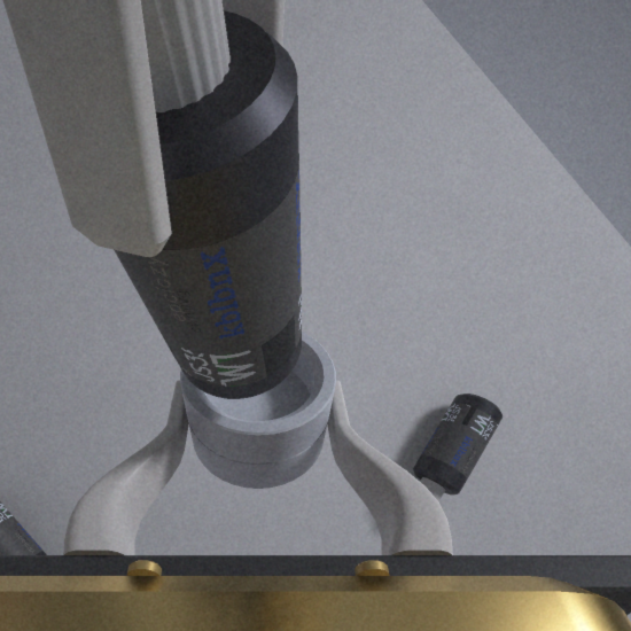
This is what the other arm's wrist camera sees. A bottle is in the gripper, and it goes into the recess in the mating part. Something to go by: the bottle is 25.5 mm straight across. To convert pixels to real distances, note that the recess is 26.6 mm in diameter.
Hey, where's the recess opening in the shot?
(258, 370)
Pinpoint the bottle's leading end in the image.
(240, 347)
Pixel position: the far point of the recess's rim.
(256, 333)
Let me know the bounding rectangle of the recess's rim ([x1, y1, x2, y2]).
[201, 333, 315, 414]
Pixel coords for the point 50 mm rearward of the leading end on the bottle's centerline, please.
(166, 76)
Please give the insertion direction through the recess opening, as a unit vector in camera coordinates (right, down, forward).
[0.00, 0.62, 0.78]
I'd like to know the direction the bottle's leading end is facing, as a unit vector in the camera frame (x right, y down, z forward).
[0.10, 0.39, 0.92]
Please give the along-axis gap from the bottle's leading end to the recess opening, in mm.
11.1 mm
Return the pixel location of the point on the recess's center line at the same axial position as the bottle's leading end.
(258, 334)
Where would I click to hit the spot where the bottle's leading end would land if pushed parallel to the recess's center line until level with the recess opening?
(241, 383)
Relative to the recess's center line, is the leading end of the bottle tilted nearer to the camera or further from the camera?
further
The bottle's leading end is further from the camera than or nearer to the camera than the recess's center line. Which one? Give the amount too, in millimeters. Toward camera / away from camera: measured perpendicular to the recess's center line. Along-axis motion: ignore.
nearer, 4.0 mm
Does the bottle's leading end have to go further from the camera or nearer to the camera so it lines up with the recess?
further
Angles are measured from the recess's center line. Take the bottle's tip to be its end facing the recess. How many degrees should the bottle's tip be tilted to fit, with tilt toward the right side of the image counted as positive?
-6°
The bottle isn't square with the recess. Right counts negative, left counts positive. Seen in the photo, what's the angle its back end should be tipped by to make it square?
-6°
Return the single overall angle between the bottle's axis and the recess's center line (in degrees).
17 degrees
